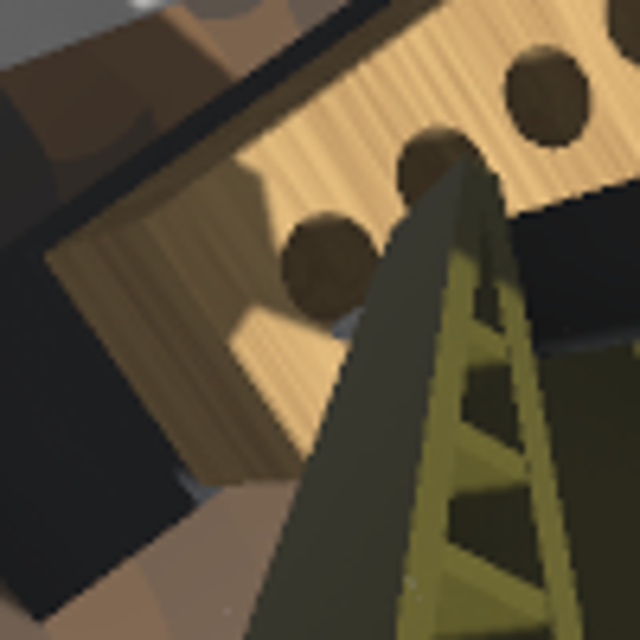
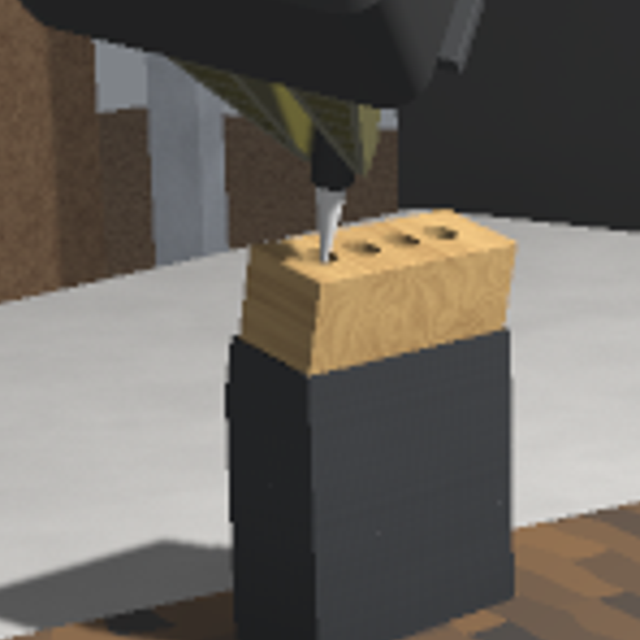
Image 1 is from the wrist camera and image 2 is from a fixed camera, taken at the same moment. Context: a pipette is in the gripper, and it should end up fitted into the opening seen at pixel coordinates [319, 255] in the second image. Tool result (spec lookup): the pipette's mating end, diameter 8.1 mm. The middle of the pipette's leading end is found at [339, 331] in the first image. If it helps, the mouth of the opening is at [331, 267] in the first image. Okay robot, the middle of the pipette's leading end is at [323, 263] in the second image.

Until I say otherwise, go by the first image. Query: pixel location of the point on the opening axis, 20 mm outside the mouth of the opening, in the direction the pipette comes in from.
[443, 239]
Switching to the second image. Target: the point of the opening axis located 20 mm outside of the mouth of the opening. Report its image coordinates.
[328, 182]
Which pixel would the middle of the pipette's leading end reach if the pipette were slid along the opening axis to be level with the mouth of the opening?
[323, 264]
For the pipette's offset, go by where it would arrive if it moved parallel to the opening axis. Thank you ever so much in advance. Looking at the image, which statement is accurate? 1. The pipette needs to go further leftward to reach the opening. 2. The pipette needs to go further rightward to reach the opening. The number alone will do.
1
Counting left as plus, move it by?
1.4 mm
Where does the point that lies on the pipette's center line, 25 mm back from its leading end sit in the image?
[332, 170]
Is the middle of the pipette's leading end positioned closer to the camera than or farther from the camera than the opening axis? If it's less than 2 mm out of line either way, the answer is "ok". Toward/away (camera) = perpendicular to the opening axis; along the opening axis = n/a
closer
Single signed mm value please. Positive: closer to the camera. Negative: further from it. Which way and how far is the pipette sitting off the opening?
5.7
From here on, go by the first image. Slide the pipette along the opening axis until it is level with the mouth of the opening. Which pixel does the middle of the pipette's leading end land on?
[338, 332]
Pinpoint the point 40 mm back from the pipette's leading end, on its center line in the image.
[575, 274]
